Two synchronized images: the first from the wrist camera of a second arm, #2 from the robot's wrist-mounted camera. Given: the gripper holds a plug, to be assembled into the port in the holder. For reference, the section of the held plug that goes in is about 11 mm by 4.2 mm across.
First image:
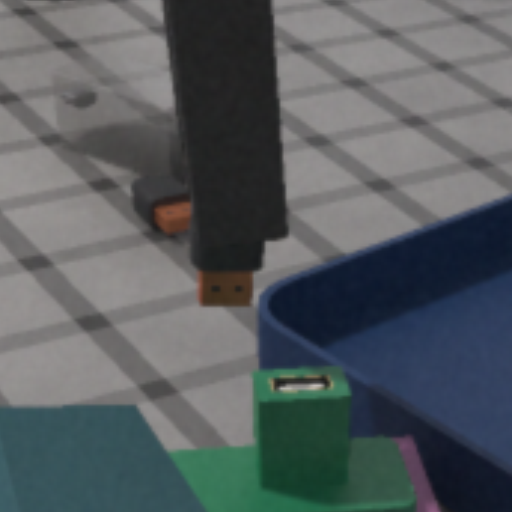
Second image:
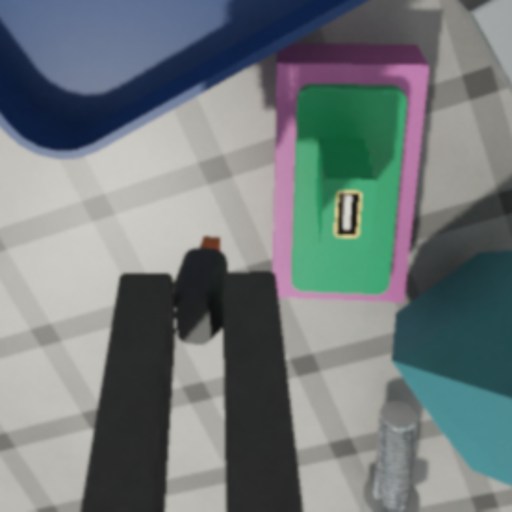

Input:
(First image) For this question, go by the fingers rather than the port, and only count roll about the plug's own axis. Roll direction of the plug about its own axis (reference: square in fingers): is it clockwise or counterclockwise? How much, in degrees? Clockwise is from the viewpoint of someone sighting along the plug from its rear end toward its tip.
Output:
2° counterclockwise
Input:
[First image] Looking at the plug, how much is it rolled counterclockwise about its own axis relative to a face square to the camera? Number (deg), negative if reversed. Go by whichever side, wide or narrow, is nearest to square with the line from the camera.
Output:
10
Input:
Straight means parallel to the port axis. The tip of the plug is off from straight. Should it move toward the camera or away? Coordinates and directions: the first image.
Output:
away
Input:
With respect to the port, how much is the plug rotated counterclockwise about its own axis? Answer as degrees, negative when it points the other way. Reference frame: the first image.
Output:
3
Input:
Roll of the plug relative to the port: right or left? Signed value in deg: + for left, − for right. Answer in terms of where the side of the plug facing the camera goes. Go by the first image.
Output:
-3
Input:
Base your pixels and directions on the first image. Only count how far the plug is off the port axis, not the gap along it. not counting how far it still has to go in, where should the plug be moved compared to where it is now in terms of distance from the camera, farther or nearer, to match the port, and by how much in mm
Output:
nearer, 30 mm
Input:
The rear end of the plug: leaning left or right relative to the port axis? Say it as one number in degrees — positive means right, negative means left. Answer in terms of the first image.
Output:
4
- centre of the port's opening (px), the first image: x=301, y=383
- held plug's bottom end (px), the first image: x=224, y=303
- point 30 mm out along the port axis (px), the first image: x=301, y=239
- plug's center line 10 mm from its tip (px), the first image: x=226, y=257
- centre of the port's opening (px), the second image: x=347, y=214
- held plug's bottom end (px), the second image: x=212, y=256
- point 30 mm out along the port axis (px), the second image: x=362, y=298
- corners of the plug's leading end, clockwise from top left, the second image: x=202, y=235, x=220, y=235, x=222, y=276, x=205, y=276
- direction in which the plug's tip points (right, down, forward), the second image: [0.17, -0.31, 0.94]
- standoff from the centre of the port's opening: 2 mm
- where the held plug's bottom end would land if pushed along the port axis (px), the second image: x=213, y=252
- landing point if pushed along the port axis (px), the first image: x=225, y=310
